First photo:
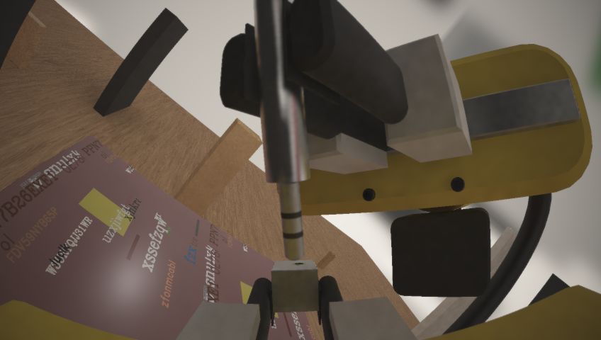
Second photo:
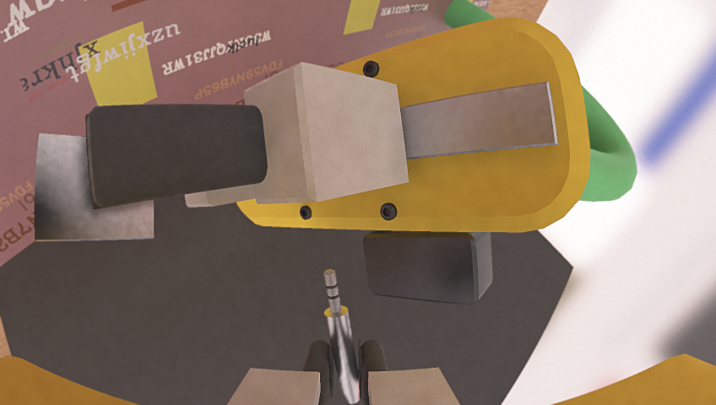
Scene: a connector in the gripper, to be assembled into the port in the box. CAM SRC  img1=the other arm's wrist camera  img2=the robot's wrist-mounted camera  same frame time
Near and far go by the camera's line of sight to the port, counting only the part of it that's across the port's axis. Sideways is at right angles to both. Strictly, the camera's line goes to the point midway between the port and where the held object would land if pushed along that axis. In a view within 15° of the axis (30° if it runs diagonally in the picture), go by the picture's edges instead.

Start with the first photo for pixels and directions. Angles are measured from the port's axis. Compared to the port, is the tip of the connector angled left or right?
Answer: Right.
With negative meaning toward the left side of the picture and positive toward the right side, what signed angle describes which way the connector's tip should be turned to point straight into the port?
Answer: -3°
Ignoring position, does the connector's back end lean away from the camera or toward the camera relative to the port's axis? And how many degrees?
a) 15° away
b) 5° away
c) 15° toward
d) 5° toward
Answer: c
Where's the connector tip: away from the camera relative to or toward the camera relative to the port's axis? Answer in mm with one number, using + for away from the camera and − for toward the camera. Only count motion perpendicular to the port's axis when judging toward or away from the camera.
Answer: -64.8
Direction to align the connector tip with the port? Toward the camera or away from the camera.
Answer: Away
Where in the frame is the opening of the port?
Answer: (298, 263)
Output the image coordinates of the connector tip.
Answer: (295, 257)
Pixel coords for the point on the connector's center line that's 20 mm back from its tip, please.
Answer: (285, 143)
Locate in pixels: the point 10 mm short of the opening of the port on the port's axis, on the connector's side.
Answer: (298, 240)
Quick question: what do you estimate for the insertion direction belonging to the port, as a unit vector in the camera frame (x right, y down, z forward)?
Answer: [0.04, 0.99, -0.17]
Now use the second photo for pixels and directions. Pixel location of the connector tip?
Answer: (328, 270)
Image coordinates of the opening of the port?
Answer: (84, 237)
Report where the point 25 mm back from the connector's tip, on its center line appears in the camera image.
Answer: (341, 339)
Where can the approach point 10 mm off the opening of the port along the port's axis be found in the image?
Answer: (89, 292)
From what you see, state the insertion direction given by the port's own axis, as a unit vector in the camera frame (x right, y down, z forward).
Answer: [-0.01, -1.00, 0.03]
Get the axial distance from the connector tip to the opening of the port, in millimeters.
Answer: 12.8
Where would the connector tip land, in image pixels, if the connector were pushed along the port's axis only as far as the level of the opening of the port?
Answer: (328, 227)
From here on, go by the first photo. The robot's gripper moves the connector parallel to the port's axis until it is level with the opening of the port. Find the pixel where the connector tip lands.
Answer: (297, 324)
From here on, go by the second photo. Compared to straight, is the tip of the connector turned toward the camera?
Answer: Yes
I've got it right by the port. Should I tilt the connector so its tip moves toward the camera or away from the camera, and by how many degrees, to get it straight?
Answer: Tip away from the camera, 9°
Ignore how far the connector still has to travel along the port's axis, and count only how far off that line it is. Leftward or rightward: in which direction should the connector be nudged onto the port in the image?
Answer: Leftward
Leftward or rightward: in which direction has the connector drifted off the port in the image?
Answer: Rightward
